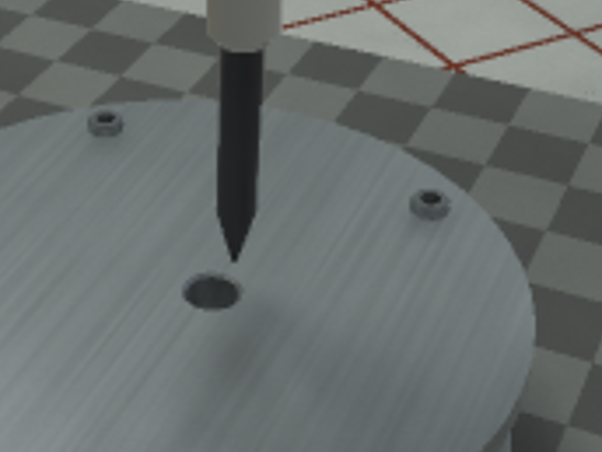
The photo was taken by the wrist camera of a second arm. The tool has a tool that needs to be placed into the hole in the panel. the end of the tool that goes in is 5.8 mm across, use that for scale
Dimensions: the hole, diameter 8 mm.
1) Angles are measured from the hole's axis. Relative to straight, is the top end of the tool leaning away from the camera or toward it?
It leans 2.8 degrees away from the camera.
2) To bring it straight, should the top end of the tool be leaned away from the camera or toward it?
Lean it 2.8 degrees toward the camera.
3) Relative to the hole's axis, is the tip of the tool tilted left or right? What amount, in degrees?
0.8° left
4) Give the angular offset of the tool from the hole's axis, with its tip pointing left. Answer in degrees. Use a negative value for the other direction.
0.8
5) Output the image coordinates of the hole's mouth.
(212, 290)
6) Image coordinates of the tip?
(234, 260)
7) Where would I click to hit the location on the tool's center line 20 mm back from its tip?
(238, 142)
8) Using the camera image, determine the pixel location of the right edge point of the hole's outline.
(239, 291)
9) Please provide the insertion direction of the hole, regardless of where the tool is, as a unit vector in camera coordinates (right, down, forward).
[0.03, 0.78, 0.62]
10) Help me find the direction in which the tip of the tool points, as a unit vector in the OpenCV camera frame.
[0.01, 0.81, 0.59]
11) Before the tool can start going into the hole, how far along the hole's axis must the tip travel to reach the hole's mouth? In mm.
6 mm
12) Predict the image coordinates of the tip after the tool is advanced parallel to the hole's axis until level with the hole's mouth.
(233, 289)
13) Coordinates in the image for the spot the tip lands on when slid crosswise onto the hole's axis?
(212, 261)
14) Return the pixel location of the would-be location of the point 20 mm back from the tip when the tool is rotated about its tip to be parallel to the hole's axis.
(236, 146)
